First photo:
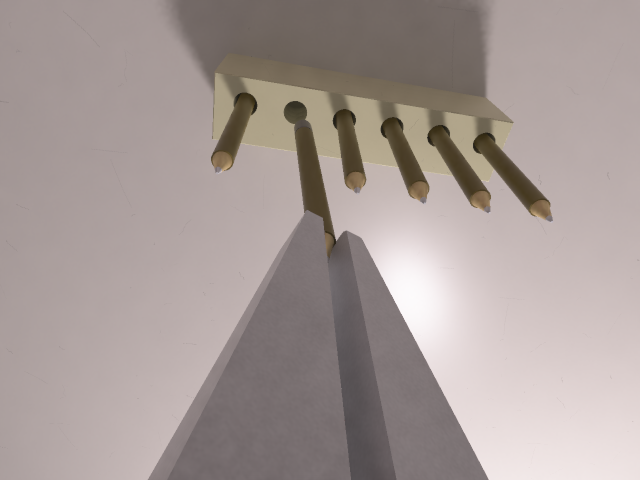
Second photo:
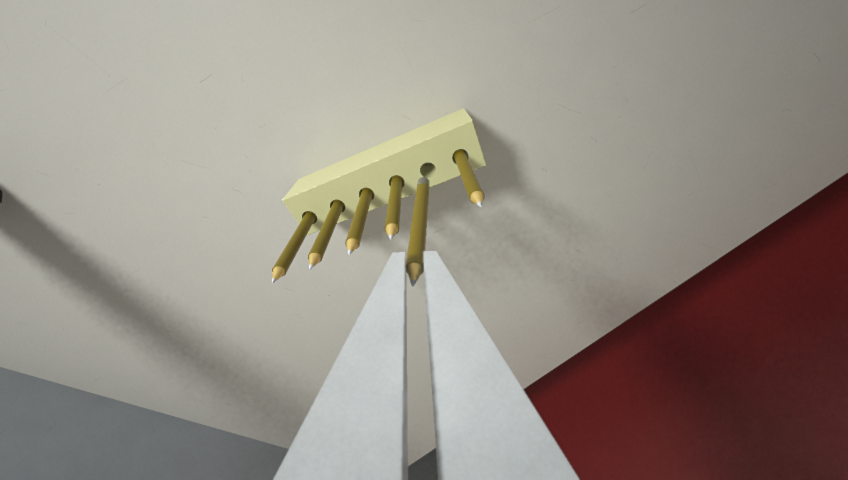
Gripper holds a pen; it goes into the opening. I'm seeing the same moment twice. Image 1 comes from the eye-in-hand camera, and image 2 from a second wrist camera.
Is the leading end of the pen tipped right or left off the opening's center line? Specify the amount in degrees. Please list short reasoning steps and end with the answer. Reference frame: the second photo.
Leading end at [423, 182]
50 mm back along its center line: [419, 217]
If it were straight, that would be at [426, 215]
The difference has a component of 6.7 px left
At about 1.76 px/mm, that's 6.7 / 1.76 = 3.8 mm
Its rear end leans asin(3.8 / 50) = 4° that way, so its leading end points right
Answer: right, 4°

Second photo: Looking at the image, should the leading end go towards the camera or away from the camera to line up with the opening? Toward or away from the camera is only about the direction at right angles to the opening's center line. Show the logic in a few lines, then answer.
The second photo: leading end at [423, 182], opening at [427, 170]
The first photo: leading end at [302, 127], opening at [295, 112]
Let g be the gap along the axis, d the offset away from the second photo's camera, and s the offset to the right in the second photo
s ≈ -4.0 mm
In the second photo it looks 7.8 mm out along the axis: 0.34 g + 0.94 d + 0.02 s = 7.8
In the first photo it looks 6.4 mm out along the axis: 0.31 g - 0.9 d - 0.31 s = 6.4
Solving: g = 20.0 mm, d = 1.2 mm
Answer: towards

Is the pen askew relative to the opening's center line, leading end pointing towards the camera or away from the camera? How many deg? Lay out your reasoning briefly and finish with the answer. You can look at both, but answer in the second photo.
If it were straight, the pen would be seen about 22° from end-on
It's seen about 24° from end-on
Its rear end leans 24 - 22 = 2° away from the camera, so its leading end points towards the camera
Answer: towards, 2°

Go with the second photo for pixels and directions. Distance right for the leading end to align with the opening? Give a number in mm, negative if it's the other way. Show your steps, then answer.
Leading end at [423, 182], opening at [427, 170]
Gap along the axis ≈ 20.0 mm
Pushed straight in, it lands at [422, 172]
Its miss has a component of 5.3 px left
Scale that way ≈ 1.33 px/mm
Offset = 5.3 / 1.33 = 4.0 mm
Answer: 4.0
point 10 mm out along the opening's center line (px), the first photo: [294, 119]
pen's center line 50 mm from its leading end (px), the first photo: [310, 174]
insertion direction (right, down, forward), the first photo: [-0.02, -0.56, 0.83]
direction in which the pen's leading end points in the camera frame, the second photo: [0.04, -0.56, 0.83]
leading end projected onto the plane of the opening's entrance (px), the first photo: [303, 114]

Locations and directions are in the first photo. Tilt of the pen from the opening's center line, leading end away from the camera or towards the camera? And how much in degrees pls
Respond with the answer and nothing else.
0°
